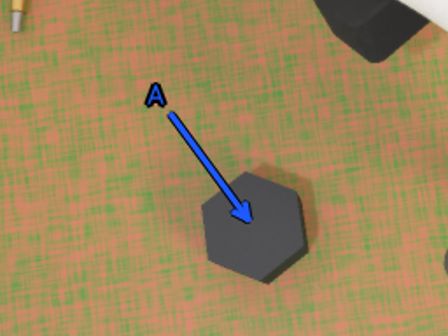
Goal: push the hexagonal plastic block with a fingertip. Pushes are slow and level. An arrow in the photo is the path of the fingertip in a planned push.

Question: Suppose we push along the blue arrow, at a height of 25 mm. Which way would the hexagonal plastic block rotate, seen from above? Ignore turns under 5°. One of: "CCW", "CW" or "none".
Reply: none
